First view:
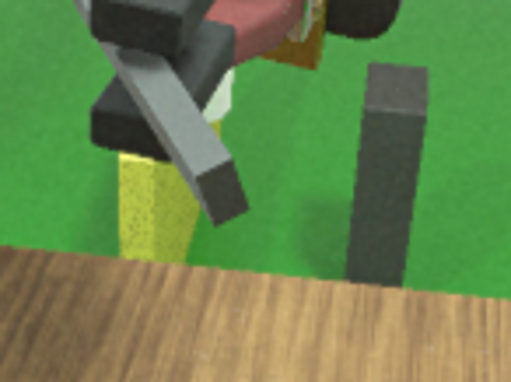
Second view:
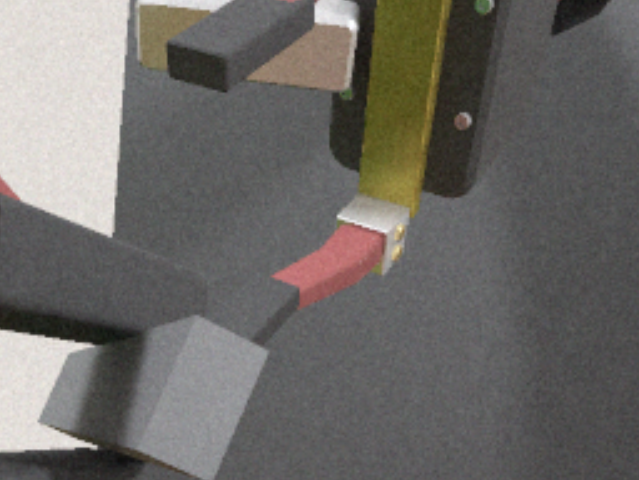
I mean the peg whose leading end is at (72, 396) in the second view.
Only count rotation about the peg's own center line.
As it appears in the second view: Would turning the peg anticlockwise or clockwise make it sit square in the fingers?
Anticlockwise
